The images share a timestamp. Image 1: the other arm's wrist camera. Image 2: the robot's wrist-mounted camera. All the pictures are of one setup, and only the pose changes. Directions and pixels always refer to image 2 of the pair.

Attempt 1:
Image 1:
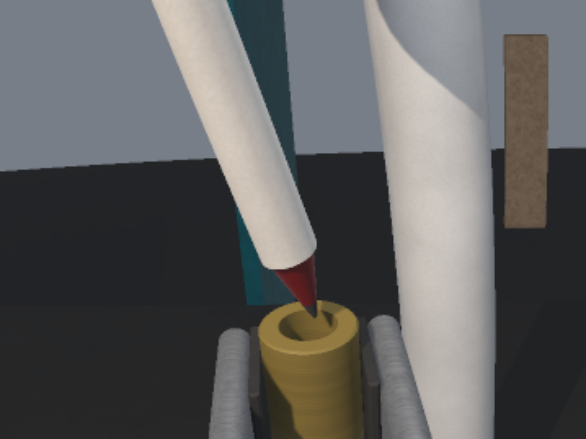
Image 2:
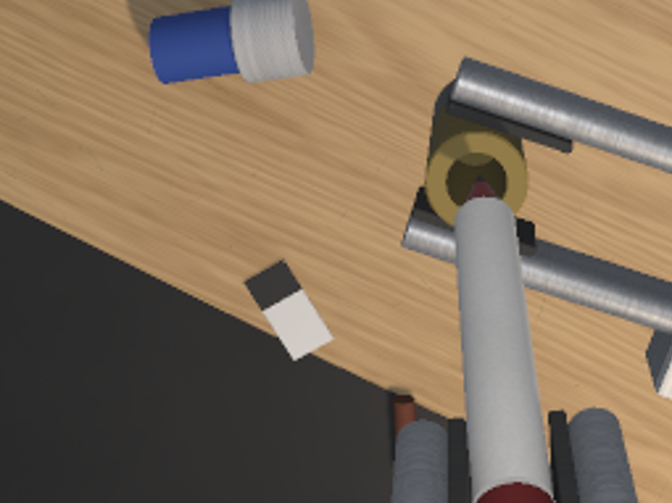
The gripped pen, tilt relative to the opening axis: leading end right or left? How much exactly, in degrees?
2 deg left
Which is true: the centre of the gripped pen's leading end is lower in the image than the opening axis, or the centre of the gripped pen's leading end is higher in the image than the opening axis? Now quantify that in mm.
1.3 mm higher
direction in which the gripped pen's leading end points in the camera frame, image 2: [-0.09, -0.55, 0.83]

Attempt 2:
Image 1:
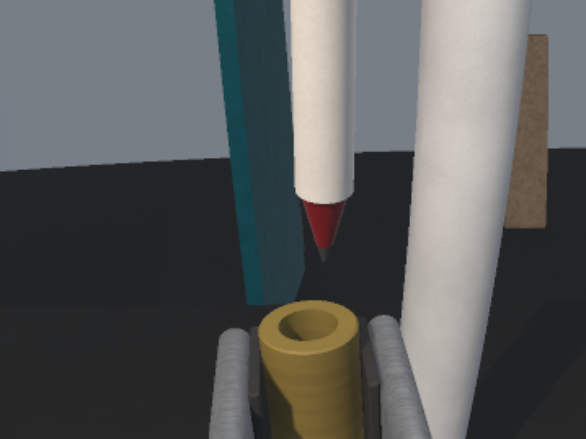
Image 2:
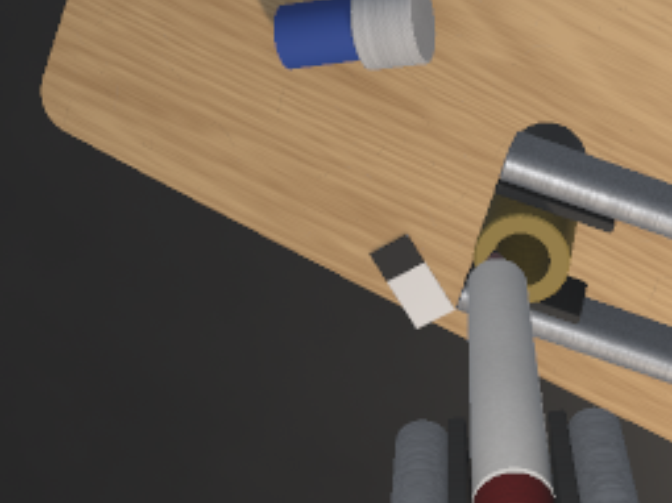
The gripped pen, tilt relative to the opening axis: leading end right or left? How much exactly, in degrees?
8 deg left
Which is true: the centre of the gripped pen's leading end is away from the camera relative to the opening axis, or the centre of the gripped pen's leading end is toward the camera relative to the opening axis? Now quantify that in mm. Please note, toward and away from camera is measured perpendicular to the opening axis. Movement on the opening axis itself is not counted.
4.2 mm toward
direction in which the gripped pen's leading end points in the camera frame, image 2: [-0.06, -0.38, 0.92]

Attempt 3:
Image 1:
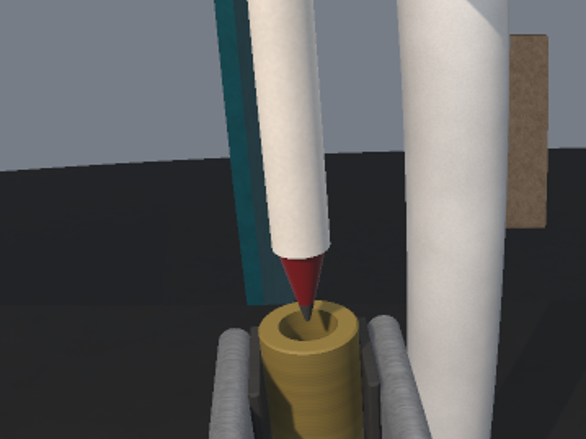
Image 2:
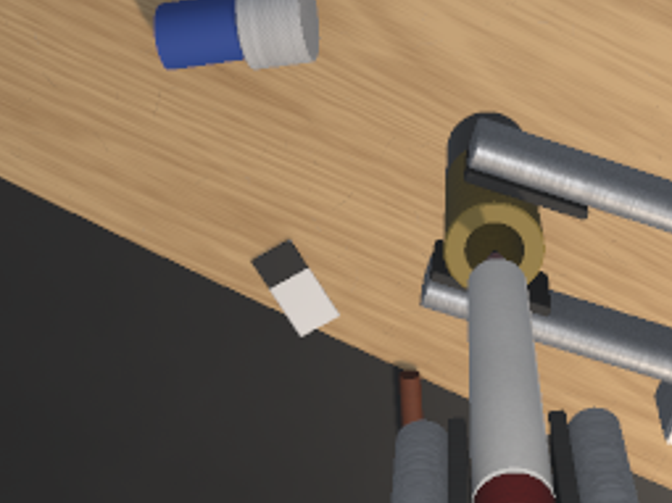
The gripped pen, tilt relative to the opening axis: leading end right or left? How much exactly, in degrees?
0 deg
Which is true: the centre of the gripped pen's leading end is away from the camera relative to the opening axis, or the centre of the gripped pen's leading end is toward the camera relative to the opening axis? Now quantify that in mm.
0.0 mm
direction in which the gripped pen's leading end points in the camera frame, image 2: [-0.06, -0.38, 0.92]

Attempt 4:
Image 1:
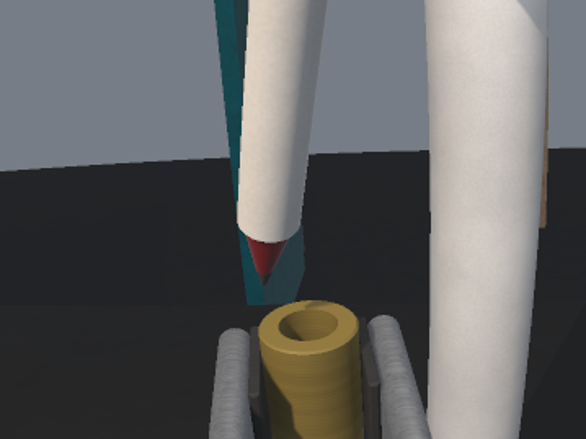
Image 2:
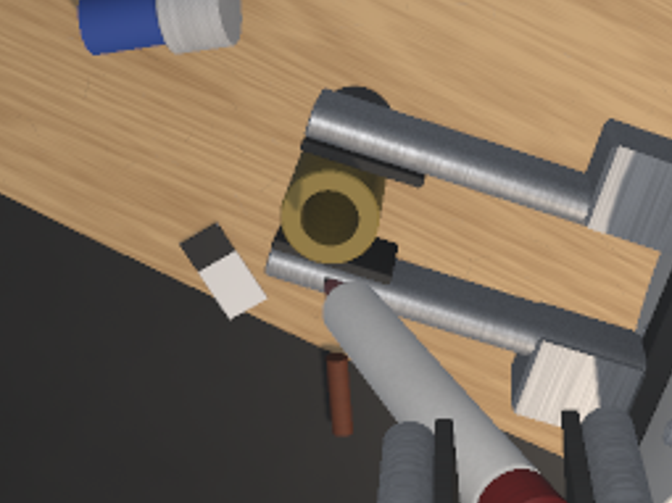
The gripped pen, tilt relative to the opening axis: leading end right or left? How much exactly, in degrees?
20 deg left
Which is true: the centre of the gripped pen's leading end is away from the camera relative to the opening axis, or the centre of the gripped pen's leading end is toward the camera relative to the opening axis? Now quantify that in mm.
7.1 mm away
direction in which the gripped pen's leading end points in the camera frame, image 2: [-0.42, -0.32, 0.85]

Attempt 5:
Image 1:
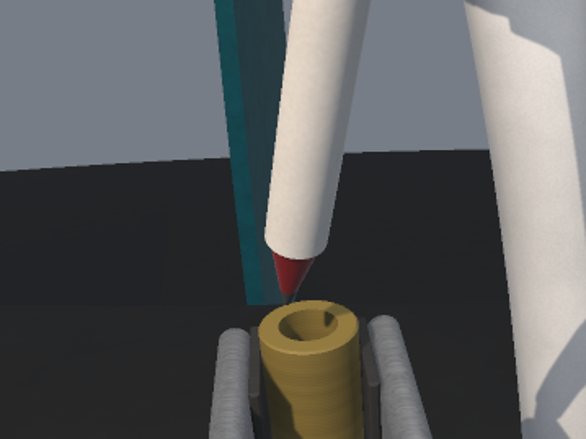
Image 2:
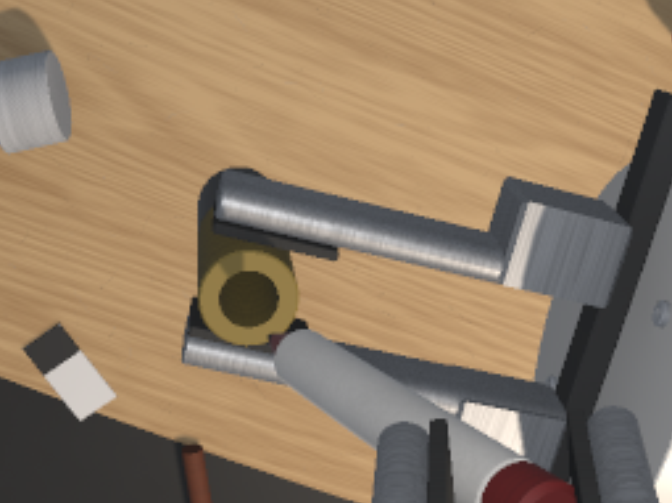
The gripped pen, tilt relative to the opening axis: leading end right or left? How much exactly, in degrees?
18 deg left
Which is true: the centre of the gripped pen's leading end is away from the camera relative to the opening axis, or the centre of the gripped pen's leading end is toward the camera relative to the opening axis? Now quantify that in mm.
4.6 mm away
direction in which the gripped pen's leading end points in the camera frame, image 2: [-0.54, -0.19, 0.82]
